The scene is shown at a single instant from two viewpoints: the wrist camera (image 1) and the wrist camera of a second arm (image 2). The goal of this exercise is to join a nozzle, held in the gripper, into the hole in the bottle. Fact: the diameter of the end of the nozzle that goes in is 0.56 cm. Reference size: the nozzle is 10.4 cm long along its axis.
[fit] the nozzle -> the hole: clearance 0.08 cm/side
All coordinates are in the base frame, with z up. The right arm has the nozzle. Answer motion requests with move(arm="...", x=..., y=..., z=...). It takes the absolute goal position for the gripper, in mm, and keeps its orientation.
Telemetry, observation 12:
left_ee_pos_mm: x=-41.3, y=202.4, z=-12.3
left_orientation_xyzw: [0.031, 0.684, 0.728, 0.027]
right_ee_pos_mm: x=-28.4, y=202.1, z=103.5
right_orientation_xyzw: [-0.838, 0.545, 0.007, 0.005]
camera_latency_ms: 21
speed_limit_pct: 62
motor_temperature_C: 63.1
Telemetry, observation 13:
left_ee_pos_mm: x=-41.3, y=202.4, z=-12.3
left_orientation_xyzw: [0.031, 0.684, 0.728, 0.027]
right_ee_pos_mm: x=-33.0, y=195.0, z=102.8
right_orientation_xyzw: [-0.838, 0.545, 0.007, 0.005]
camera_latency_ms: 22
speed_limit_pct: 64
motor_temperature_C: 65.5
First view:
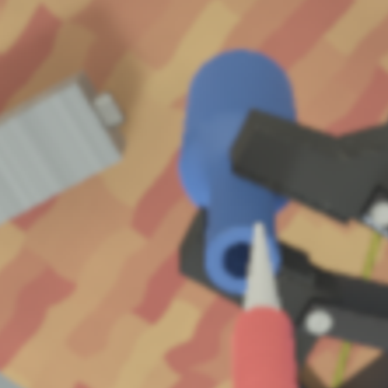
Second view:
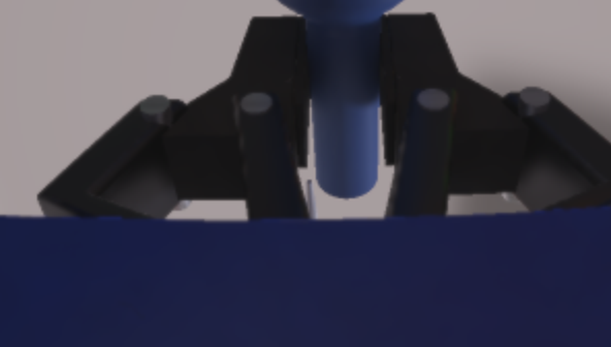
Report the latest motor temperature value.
65.5 C
